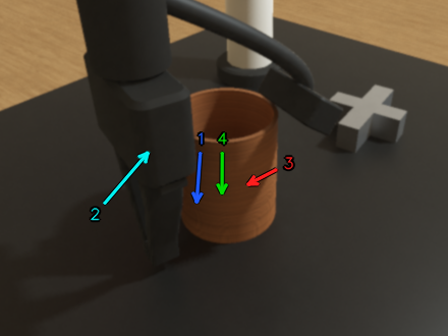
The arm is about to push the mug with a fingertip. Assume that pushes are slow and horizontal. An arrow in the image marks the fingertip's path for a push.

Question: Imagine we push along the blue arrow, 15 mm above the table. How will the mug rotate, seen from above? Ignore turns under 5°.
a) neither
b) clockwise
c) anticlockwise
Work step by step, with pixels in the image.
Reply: The push goes from (200, 153) to (196, 201).
In the image, it goes mostly down.
The center of mass is at (220, 173). Projected to the push's height, it's at (221, 198).
The push's line passes left of the center of mass.
Pushing down, left of the center of mass, turns it counterclockwise.
Answer: c
